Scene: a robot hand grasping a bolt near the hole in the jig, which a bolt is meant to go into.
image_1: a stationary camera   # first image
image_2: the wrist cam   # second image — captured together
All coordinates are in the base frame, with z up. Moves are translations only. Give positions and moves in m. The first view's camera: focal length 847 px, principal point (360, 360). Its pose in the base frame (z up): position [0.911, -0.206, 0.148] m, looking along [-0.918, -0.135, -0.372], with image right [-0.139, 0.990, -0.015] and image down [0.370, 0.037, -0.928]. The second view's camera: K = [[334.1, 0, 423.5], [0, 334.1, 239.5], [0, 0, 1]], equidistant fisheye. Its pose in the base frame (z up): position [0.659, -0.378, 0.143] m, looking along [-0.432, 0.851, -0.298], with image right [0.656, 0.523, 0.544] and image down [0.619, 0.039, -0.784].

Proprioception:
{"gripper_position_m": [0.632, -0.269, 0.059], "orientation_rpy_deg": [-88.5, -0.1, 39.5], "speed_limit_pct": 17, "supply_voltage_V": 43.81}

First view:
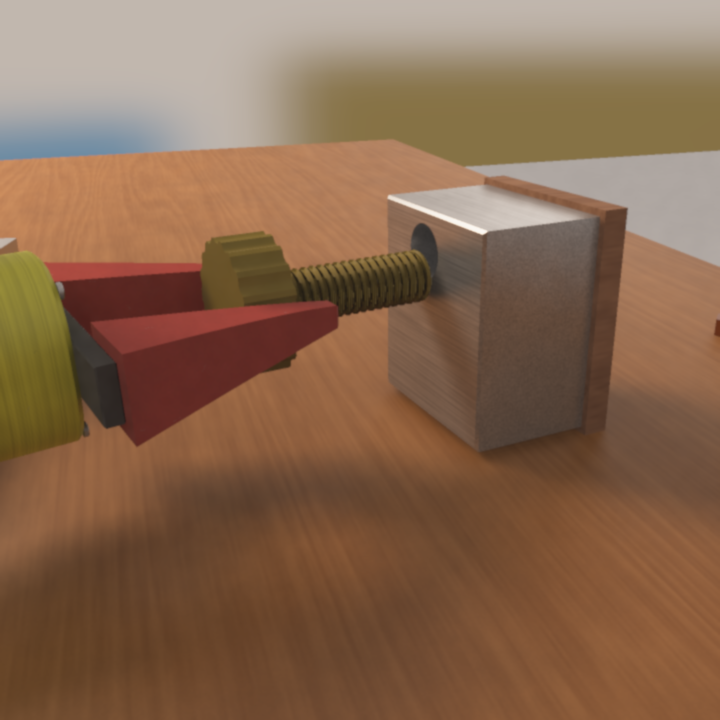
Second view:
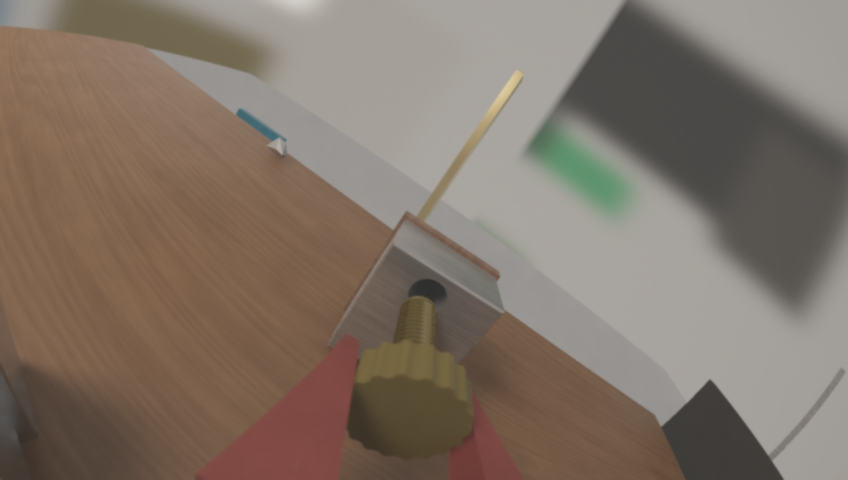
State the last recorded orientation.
[-88.5, -0.1, 39.5]

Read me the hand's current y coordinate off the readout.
-0.269 m

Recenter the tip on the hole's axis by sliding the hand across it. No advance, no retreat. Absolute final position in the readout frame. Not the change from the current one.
[0.632, -0.269, 0.068]

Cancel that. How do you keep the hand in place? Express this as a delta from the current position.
[0.000, 0.000, 0.000]
